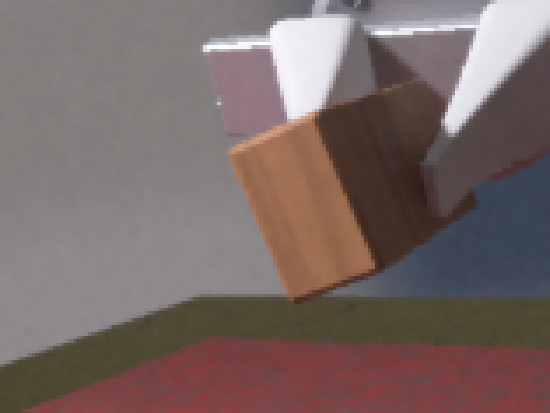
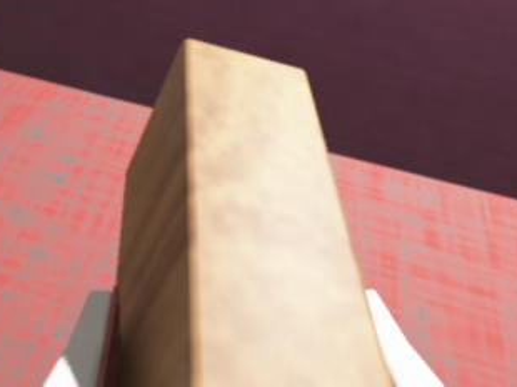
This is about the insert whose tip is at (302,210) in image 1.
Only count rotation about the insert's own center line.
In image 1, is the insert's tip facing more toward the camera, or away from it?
toward
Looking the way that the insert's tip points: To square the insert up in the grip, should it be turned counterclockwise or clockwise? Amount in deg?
counterclockwise, 20 degrees
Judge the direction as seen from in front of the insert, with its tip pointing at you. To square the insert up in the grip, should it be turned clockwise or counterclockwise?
clockwise
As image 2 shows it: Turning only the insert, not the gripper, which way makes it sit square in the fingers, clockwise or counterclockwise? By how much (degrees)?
counterclockwise, 20 degrees
